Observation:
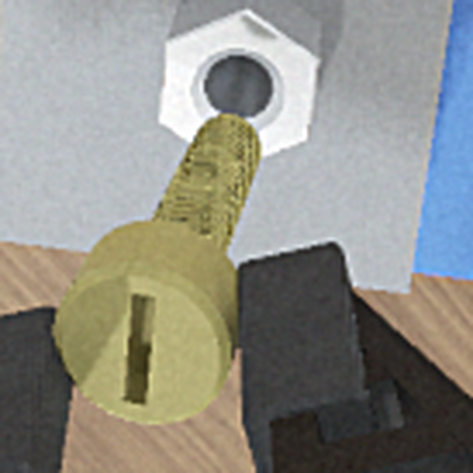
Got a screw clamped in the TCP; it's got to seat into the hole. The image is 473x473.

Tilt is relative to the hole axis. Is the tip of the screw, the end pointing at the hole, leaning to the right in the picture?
Yes
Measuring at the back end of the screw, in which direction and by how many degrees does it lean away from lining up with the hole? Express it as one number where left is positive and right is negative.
+6°
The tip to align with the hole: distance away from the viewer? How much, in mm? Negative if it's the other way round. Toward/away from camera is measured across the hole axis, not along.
0.0
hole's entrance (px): (237, 92)
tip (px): (228, 145)
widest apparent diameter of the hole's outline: 71 px
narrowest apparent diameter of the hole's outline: 64 px
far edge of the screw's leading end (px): (223, 176)
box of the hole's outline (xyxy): [202, 59, 273, 124]
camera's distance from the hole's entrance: 16.2 cm
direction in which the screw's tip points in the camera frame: [0.20, -0.26, 0.94]
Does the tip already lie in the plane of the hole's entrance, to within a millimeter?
no
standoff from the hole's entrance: 13.8 mm
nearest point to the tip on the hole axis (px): (228, 145)
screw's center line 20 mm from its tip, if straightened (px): (211, 241)
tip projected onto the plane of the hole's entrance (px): (237, 92)
